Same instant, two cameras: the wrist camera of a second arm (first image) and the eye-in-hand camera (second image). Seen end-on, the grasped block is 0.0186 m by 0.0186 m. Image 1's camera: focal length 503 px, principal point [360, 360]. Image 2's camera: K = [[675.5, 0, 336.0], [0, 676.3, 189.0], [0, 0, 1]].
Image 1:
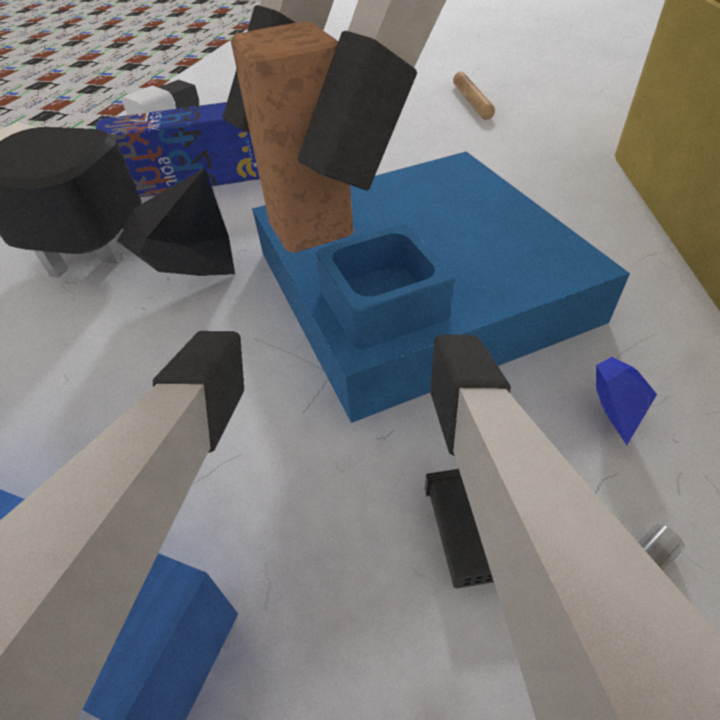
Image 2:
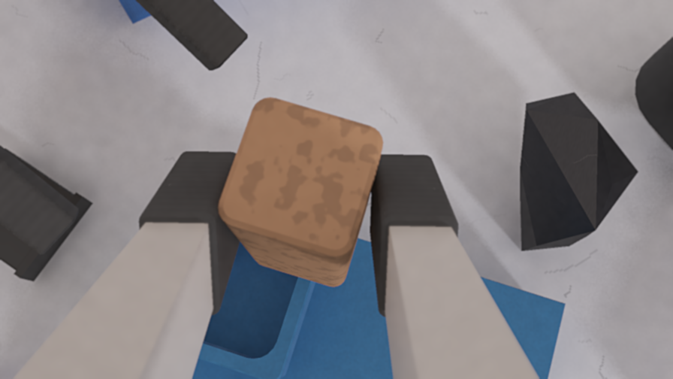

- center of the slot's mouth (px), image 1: [382, 263]
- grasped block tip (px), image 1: [310, 228]
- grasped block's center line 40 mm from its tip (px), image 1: [286, 60]
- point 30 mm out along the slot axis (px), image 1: [379, 154]
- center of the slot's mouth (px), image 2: [233, 291]
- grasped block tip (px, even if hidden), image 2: [310, 230]
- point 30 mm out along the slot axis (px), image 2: [208, 275]
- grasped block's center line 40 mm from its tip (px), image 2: [302, 180]
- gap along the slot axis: 0.0089 m
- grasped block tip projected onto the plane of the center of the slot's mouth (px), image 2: [311, 238]
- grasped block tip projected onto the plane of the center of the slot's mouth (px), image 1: [314, 255]
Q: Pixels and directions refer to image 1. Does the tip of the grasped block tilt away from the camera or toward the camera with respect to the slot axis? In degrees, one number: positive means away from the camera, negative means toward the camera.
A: 0
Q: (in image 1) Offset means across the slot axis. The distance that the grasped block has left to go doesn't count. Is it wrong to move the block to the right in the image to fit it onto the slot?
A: No
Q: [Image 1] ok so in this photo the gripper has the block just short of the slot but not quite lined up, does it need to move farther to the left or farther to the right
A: farther to the right
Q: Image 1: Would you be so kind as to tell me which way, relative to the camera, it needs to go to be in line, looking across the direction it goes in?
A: Toward the camera
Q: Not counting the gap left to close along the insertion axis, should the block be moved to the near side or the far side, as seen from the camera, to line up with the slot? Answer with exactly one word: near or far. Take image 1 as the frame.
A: near
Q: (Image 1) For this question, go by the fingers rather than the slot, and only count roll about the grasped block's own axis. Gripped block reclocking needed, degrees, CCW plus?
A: +16°
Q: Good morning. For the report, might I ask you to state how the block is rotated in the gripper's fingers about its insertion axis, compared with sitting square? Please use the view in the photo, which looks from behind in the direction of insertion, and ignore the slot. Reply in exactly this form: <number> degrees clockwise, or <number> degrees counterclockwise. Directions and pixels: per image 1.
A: 16 degrees clockwise
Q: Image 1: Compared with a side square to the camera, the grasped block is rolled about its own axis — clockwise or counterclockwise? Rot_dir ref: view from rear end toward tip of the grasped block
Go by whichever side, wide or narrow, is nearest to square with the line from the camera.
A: counterclockwise
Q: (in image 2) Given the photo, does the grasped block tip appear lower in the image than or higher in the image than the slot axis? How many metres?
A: higher, 0.0110 m
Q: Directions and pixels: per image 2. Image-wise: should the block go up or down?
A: Down
